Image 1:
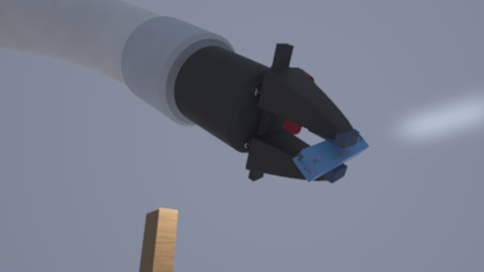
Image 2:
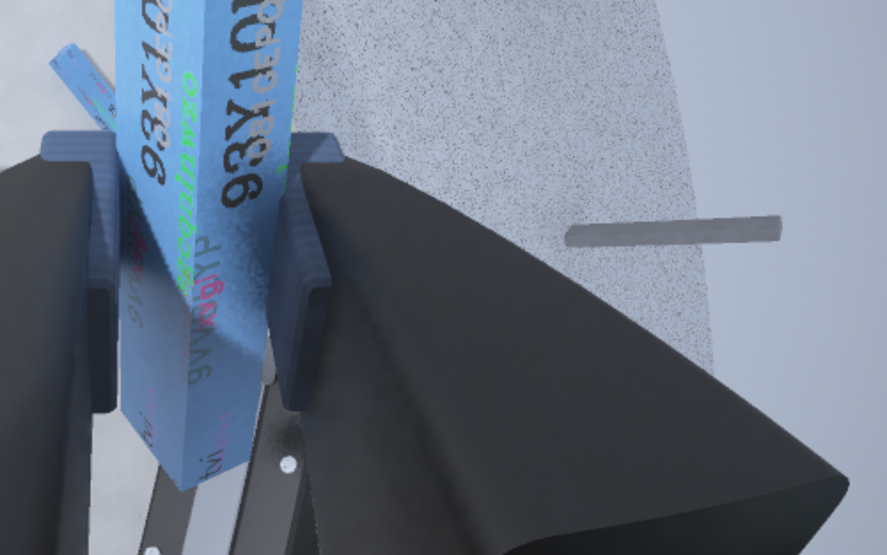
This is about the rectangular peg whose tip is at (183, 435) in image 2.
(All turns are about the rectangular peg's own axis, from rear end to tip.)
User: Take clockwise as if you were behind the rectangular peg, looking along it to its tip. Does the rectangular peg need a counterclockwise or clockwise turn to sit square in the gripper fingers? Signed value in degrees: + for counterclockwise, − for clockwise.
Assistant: -28

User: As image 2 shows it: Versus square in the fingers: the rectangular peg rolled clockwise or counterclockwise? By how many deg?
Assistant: 28° counterclockwise
